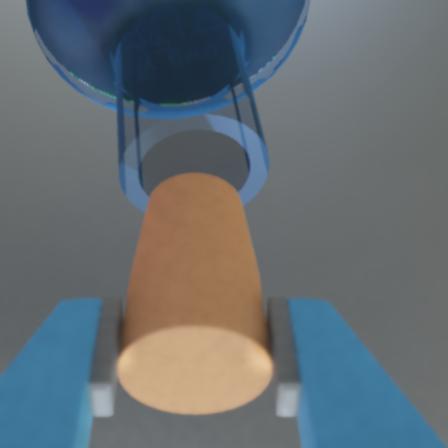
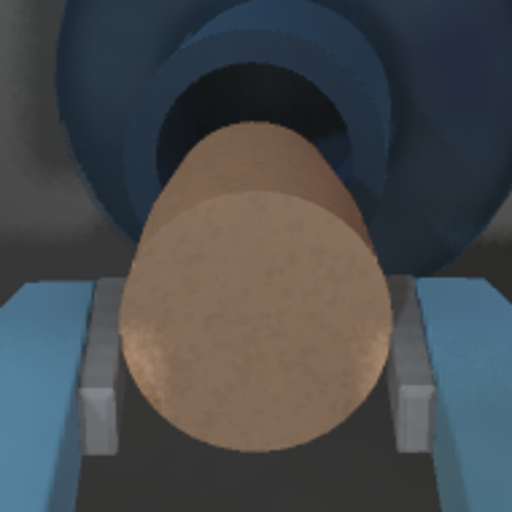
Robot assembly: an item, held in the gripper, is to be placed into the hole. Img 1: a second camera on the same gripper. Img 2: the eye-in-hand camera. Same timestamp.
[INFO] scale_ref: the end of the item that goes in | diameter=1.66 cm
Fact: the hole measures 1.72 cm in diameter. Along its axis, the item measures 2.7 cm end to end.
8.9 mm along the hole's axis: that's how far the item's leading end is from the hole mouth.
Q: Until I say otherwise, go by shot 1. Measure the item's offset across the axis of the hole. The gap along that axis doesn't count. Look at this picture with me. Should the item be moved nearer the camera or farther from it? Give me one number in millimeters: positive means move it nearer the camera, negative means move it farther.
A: -1.7 mm
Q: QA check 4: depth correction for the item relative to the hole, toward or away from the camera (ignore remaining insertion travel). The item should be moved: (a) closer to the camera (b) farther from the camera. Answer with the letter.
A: b
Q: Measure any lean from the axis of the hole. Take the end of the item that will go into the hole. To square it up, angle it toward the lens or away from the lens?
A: Toward the lens
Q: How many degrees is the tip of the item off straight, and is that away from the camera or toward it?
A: 4.2°, away from the camera
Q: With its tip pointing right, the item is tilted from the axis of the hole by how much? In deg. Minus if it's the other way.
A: 5.3
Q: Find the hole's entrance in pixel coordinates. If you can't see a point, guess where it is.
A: (194, 172)
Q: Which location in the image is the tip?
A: (194, 208)
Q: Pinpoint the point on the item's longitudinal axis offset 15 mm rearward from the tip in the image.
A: (194, 290)
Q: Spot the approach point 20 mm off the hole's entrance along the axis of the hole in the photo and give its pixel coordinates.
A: (209, 277)
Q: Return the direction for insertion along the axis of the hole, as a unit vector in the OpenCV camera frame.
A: [-0.10, -0.72, 0.69]
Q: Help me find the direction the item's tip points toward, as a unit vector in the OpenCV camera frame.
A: [0.00, -0.68, 0.74]
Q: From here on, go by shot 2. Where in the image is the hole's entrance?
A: (254, 160)
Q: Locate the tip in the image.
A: (254, 202)
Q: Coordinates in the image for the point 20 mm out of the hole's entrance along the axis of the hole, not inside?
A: (228, 213)
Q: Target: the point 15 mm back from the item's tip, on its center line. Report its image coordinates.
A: (255, 261)
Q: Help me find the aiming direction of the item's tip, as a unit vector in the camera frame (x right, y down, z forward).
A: [-0.01, -0.15, 0.99]
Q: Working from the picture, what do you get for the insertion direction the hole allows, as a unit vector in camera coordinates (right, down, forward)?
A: [0.09, -0.09, 0.99]
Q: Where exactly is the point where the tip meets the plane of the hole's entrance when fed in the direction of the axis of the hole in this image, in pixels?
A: (264, 179)
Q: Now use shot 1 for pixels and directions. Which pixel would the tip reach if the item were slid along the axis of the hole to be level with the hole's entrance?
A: (188, 165)
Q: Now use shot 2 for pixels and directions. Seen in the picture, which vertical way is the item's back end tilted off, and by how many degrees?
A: Down, 3.6°
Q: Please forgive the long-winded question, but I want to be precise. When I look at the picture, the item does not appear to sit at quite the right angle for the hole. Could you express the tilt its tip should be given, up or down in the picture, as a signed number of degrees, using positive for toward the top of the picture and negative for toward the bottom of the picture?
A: -3.6°
